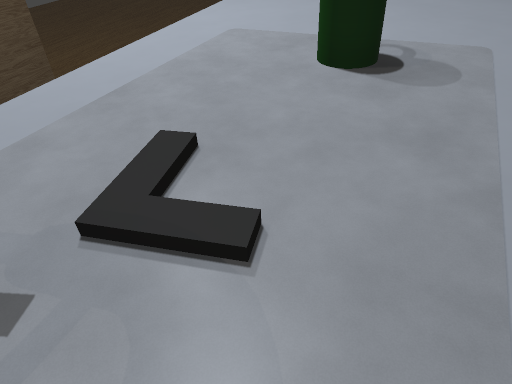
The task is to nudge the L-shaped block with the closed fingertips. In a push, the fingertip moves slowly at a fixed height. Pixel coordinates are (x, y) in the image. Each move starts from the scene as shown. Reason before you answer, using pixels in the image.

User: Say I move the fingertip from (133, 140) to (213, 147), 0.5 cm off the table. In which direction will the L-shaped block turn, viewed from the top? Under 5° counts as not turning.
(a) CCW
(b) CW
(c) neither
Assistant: Center of mass: (163, 194)
Looking along the push, its line passes 5.9 cm left of the center of mass.
Pushing on the left turns it clockwise.
Answer: b

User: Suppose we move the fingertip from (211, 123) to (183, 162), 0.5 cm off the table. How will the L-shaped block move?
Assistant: Center of mass: (163, 194)
Looking along the push, its line passes 0.2 cm right of the center of mass.
That leaves almost no lever to turn it.
Answer: It slides along with almost no turn.

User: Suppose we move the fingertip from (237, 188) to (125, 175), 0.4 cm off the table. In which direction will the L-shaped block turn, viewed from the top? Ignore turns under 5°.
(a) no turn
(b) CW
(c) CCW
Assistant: Center of mass: (163, 194)
Looking along the push, its line passes 1.5 cm right of the center of mass.
Pushing on the right turns it counterclockwise.
Answer: c

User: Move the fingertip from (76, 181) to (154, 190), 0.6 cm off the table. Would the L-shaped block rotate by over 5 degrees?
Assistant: Center of mass: (163, 194)
Looking along the push, its line passes 0.2 cm left of the center of mass.
That leaves almost no lever to turn it.
Answer: No.
